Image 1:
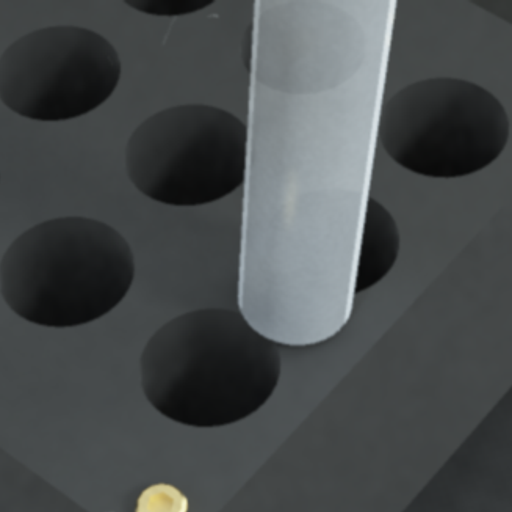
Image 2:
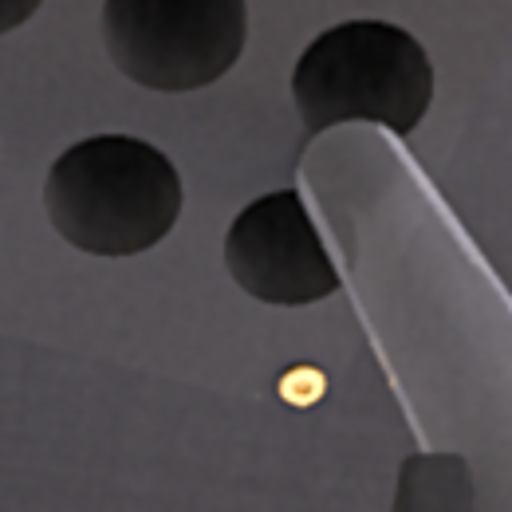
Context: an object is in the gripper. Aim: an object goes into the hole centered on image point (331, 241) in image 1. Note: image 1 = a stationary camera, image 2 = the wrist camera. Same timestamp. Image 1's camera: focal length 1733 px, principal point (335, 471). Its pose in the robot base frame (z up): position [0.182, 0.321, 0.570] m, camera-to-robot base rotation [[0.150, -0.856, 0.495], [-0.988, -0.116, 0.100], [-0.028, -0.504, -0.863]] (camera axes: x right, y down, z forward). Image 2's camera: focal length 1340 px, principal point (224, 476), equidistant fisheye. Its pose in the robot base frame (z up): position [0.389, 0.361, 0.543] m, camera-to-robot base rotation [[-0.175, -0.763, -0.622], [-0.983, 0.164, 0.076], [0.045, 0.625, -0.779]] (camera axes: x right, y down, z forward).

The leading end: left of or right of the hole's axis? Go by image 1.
left
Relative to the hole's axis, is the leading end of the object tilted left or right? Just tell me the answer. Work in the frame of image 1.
left
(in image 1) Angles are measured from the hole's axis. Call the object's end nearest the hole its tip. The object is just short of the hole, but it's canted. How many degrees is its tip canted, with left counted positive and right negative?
+6°
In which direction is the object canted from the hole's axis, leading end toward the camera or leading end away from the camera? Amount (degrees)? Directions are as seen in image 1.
toward, 2 degrees
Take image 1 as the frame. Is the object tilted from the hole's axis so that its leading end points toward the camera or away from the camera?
toward
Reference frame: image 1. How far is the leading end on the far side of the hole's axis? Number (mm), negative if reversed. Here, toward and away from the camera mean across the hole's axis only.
-10.3
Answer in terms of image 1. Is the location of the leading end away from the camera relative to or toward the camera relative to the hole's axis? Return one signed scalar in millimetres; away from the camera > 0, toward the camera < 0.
-10.3
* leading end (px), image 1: (294, 303)
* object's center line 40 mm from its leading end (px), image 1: (317, 78)
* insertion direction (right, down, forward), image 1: [0.03, 0.50, 0.86]
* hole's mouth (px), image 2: (363, 85)
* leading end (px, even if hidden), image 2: (351, 171)
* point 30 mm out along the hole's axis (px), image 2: (401, 191)
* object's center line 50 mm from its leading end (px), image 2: (463, 361)
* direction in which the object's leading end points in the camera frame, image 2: [-0.14, -0.56, 0.82]
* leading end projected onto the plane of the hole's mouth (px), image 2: (350, 168)
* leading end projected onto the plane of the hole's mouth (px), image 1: (295, 307)
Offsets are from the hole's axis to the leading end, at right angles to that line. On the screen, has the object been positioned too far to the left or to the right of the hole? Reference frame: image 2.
It has been positioned too far to the left.
